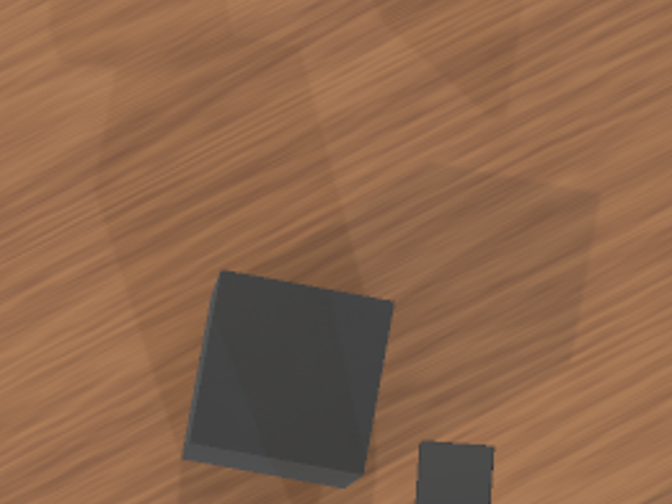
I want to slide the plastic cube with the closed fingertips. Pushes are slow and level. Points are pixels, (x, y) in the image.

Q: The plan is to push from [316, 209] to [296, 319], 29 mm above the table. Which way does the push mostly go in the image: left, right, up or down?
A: down

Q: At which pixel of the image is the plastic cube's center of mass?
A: [284, 382]

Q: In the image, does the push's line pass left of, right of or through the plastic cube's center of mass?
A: Through it

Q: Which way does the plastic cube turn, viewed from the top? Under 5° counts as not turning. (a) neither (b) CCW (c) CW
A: a
